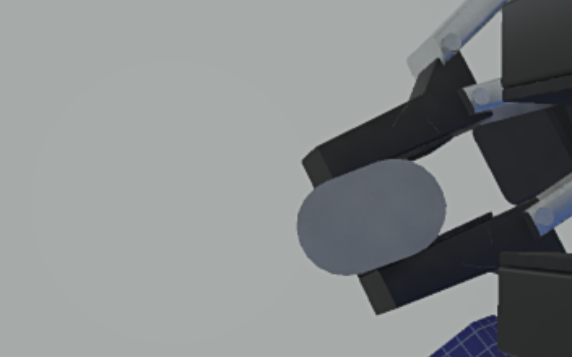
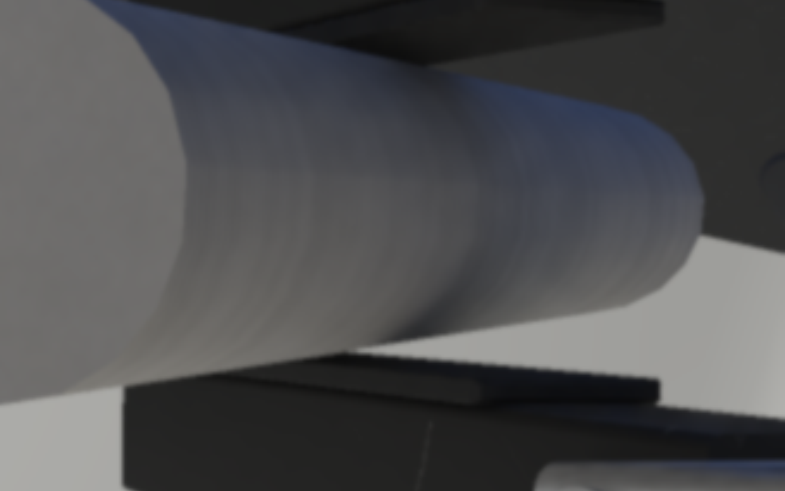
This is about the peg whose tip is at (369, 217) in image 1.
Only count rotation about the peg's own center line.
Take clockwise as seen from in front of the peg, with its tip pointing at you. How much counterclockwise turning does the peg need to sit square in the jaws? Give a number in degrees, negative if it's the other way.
5.3
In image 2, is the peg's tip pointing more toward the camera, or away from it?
Away
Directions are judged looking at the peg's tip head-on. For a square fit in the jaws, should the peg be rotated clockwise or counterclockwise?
Counterclockwise
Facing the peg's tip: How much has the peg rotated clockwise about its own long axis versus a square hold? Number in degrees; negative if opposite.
5.3
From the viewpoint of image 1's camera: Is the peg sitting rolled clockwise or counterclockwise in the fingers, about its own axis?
Clockwise
